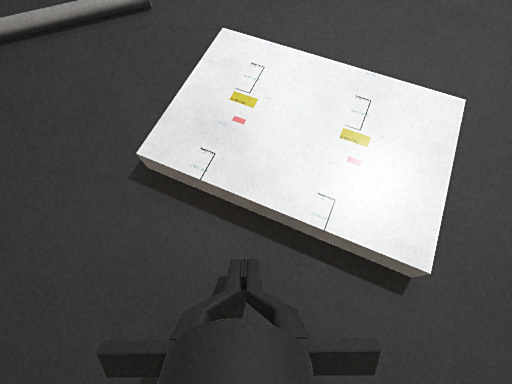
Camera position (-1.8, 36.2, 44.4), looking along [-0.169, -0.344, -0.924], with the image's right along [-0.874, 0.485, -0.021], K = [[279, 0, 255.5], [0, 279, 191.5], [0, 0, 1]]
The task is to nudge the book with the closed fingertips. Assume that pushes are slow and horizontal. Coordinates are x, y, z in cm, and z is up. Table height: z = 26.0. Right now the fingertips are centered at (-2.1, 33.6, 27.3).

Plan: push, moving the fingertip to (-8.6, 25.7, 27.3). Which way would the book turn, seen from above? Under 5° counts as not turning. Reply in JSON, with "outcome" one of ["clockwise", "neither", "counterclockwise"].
{"outcome": "clockwise"}

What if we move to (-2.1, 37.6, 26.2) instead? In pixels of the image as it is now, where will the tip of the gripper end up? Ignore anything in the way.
(277, 328)
